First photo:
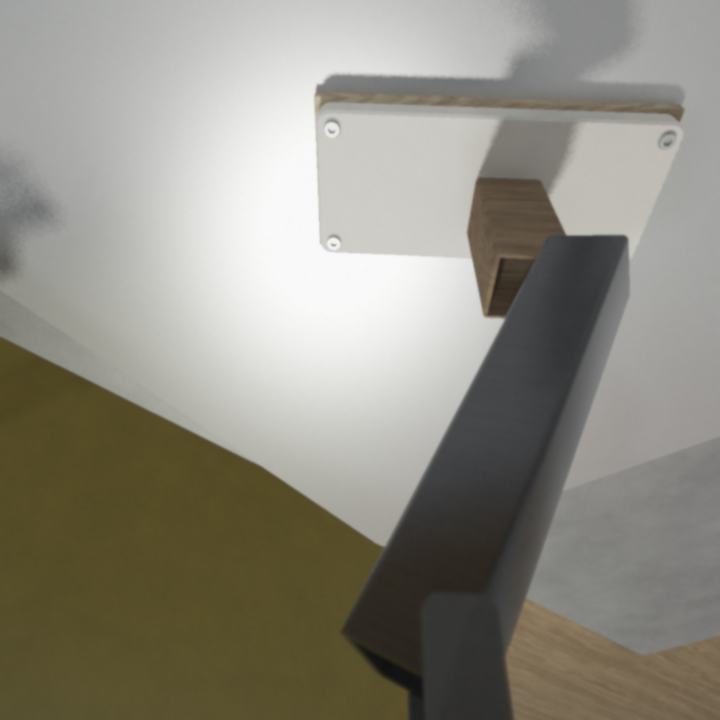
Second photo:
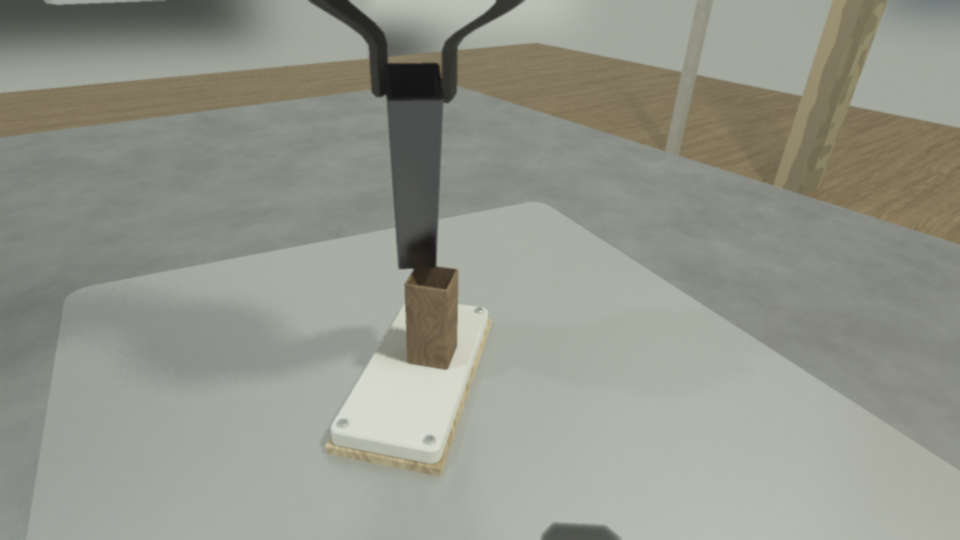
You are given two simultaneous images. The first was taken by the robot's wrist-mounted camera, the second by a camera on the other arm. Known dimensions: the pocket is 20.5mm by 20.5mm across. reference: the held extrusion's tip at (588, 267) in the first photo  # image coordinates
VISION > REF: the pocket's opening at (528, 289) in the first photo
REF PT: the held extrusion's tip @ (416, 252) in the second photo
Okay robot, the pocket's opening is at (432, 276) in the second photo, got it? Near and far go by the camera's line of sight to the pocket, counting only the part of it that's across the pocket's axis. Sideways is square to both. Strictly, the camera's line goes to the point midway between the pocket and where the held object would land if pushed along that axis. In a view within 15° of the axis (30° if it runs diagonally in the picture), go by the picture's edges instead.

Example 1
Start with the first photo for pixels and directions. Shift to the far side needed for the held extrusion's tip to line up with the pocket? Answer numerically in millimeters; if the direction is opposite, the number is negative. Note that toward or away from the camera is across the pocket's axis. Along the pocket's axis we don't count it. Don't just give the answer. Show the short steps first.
The first photo: tip at (588, 267), pocket at (528, 289)
The second photo: tip at (416, 252), pocket at (432, 276)
Let g be the gap along the axis, d the offset away from the first photo's camera, and s the offset to the right in the first photo
s ≈ 16.5 mm
In the first photo it looks -0.7 mm out along the axis: 0.61 g + 0.79 d - 0.07 s = -0.7
In the second photo it looks 12.6 mm out along the axis: 0.86 g + 0.13 d + 0.49 s = 12.6
Solving: g = 5.8 mm, d = -3.9 mm
Answer: +3.9
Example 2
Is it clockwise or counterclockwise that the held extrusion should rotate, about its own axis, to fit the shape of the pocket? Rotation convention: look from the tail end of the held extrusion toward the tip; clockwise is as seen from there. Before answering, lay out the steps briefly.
Across its tip, its midline runs from (550, 266) to (629, 267)
Matched to the pocket, that would run from (551, 255) to (627, 278)
So it's rolled about 21° counterclockwise
Answer: Clockwise
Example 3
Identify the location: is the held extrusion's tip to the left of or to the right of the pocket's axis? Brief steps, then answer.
Tip at (588, 267), pocket at (528, 289)
Gap along the axis ≈ 5.8 mm
Pushed straight in, it lands at (582, 255)
Its miss has a component of 62.9 px right
Scale that way ≈ 3.81 px/mm
Offset = 62.9 / 3.81 = 16.5 mm
Answer: Right
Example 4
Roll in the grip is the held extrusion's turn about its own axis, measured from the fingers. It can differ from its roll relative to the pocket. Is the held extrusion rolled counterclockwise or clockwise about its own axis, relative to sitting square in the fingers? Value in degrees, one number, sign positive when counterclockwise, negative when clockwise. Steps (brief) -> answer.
Across its tip, its midline runs from (550, 266) to (629, 267)
Square in the fingers, that would run from (550, 256) to (627, 277)
So it's rolled about 19° counterclockwise
Answer: +19
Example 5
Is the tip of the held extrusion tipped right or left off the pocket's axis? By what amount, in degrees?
27° right
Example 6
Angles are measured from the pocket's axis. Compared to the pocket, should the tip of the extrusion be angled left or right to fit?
Left.
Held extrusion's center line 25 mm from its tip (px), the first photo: (561, 328)
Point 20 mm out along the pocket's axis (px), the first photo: (542, 333)
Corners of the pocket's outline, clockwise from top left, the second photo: (418, 264), (456, 269), (446, 289), (406, 283)
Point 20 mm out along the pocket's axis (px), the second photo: (431, 241)
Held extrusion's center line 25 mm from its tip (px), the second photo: (415, 223)
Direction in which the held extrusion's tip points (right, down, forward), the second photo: [-0.08, 0.52, 0.85]
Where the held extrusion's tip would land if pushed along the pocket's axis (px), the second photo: (416, 262)
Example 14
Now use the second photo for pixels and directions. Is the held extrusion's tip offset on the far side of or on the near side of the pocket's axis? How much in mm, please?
15.0 mm to the far side
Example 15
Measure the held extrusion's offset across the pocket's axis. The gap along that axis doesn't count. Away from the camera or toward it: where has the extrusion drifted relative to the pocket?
Away from it
